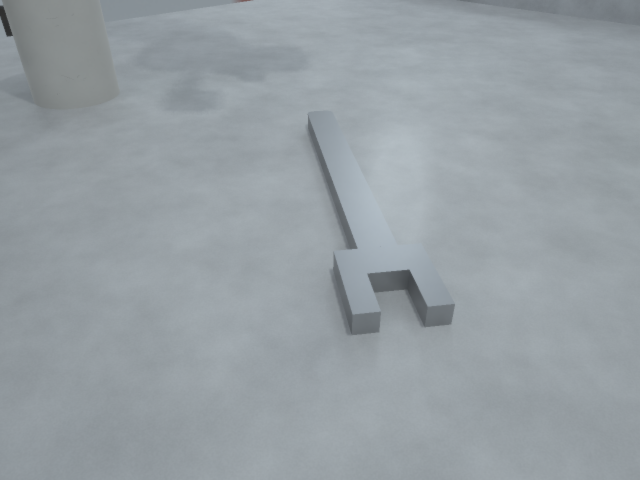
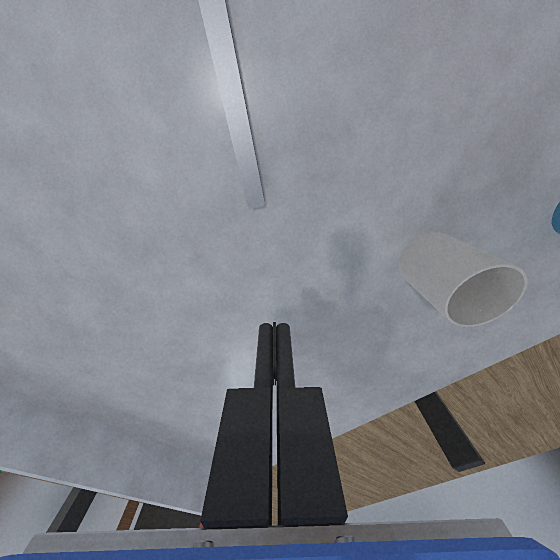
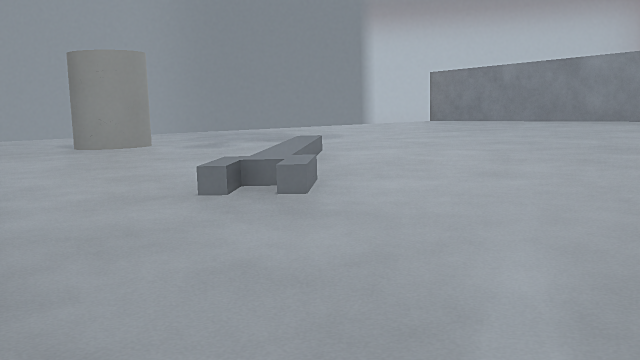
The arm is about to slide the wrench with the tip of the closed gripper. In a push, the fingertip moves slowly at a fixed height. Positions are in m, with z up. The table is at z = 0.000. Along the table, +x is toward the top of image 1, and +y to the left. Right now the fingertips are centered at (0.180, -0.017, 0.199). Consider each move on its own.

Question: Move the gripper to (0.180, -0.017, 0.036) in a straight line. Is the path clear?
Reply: Yes

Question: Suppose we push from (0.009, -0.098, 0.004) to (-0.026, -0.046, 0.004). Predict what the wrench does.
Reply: It slides along with almost no turn.

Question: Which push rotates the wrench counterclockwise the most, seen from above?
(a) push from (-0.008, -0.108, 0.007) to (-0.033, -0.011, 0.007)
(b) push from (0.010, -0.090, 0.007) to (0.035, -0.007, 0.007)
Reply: (b)

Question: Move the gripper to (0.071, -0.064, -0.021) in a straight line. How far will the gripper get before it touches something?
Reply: About 0.211 m

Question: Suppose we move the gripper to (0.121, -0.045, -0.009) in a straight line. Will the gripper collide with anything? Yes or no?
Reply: Yes

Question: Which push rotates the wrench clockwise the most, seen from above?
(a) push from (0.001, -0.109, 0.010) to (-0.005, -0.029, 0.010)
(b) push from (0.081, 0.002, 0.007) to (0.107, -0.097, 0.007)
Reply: (b)
